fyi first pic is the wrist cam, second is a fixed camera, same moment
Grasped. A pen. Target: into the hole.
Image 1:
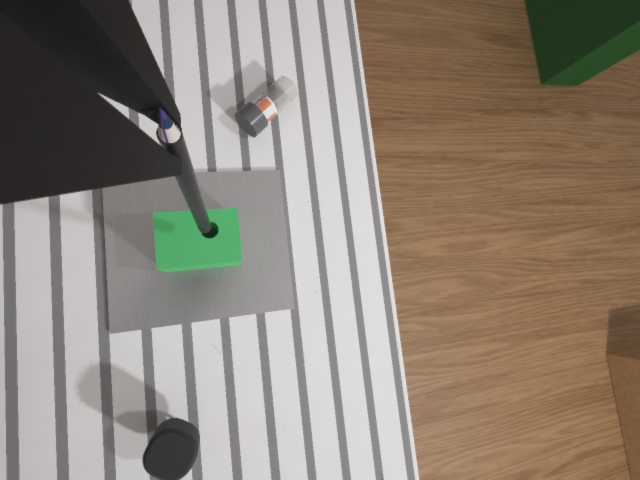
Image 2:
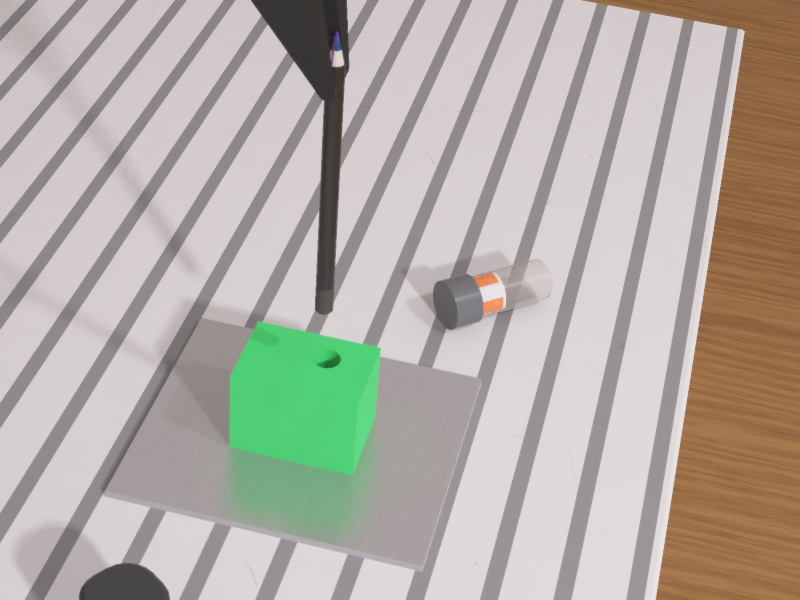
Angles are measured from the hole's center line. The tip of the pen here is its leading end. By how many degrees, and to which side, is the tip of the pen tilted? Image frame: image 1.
2.3° to the right
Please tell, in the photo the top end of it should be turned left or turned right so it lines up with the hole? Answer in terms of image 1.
right
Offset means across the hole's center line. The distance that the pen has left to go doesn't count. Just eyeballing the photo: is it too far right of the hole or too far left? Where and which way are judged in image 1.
It's too far left.
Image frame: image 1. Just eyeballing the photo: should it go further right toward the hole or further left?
It should go further right.
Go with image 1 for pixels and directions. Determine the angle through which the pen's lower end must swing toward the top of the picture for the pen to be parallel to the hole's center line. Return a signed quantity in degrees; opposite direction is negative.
5.3
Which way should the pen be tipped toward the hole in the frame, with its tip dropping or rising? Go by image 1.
rising
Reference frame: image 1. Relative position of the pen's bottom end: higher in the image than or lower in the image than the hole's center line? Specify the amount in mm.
3.3 mm lower
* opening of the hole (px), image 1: [209, 229]
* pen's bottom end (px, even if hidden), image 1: [204, 227]
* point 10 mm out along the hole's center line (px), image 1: [208, 227]
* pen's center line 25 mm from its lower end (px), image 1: [200, 215]
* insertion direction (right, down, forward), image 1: [-0.25, 0.13, 0.96]
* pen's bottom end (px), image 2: [323, 311]
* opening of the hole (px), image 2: [326, 358]
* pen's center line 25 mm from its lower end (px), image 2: [326, 260]
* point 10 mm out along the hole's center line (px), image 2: [327, 341]
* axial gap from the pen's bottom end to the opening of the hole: 28.9 mm
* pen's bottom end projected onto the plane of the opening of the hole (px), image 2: [321, 362]
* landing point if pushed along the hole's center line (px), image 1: [207, 234]
